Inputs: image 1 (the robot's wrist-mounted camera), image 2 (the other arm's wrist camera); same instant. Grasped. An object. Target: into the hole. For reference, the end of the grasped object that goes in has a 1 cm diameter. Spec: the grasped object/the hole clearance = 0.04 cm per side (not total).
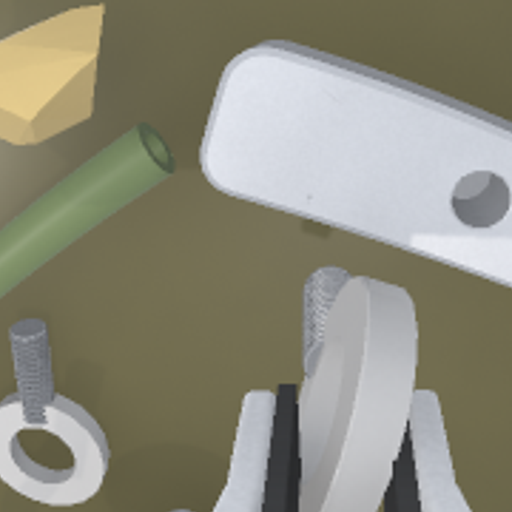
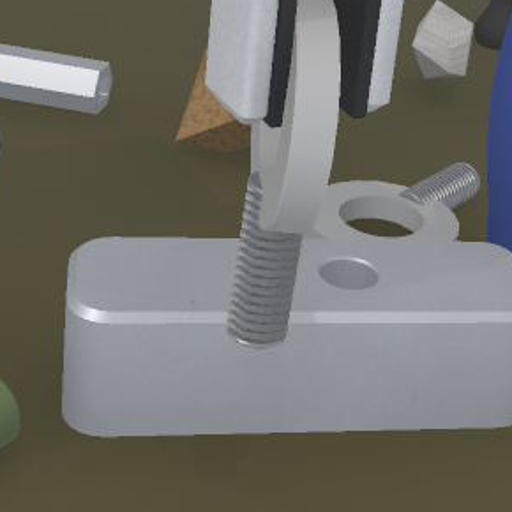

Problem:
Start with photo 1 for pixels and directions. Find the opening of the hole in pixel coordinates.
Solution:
[482, 201]
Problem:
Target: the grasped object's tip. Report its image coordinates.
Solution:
[330, 289]
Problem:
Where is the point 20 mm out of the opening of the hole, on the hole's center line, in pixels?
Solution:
[506, 240]
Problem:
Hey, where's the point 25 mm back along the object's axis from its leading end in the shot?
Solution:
[335, 360]
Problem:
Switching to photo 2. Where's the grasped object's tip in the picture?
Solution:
[256, 332]
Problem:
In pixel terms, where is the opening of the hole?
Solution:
[349, 272]
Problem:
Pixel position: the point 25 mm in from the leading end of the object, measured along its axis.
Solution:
[278, 191]
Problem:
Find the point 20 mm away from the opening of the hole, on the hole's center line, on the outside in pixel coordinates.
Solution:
[362, 174]
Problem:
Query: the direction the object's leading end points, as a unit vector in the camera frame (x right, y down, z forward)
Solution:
[-0.16, 0.93, 0.32]
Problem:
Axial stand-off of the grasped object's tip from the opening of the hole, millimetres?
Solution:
3.6 mm
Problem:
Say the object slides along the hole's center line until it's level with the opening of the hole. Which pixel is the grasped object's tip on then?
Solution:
[254, 351]
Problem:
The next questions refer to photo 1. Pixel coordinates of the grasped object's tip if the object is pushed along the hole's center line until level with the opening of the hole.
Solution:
[330, 281]
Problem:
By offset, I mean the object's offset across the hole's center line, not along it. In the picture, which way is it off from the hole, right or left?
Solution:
left
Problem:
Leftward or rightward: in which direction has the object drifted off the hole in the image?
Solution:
Leftward
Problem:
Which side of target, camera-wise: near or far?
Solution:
Far.
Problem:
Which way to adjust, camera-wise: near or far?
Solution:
Near.
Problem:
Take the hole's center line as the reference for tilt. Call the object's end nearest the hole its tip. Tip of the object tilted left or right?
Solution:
Left
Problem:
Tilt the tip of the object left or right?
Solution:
Right
